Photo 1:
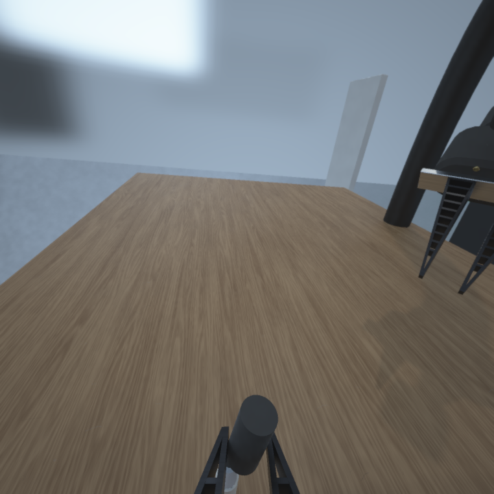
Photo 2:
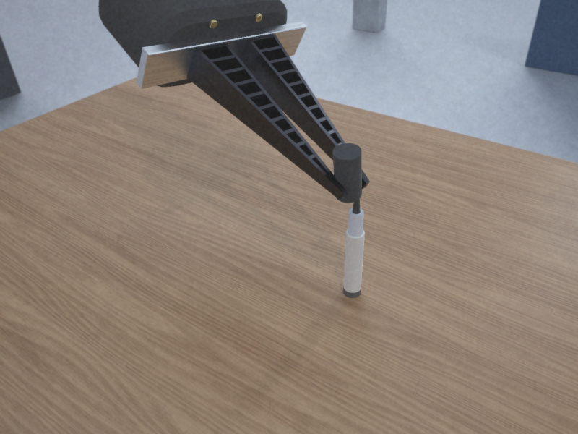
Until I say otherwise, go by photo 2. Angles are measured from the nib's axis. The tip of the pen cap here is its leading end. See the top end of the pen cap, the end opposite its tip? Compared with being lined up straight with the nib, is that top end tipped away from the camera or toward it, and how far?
Toward the camera, 7 degrees.

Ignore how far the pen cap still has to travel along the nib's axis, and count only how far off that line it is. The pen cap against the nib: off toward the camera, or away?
toward the camera

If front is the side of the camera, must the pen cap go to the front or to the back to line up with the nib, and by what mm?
To the back, 3 mm.

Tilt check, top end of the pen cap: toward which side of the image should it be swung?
Right

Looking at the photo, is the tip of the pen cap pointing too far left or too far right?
It's pointing too far right.

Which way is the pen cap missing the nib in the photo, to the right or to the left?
It's missing it to the left.
